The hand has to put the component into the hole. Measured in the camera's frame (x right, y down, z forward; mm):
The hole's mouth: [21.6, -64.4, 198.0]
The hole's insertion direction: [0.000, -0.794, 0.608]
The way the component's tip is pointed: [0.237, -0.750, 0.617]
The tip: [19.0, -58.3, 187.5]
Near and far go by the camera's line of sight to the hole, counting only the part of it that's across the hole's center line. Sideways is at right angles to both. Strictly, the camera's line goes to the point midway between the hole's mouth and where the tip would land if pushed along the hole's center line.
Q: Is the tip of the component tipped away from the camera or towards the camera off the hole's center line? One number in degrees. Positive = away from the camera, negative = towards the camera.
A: +4
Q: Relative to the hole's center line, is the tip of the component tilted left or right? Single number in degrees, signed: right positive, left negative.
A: +13
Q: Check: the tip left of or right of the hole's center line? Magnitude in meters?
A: 0.0018 m left
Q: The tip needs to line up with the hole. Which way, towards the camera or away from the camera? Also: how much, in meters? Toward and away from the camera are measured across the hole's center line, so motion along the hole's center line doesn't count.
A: 0.0050 m away
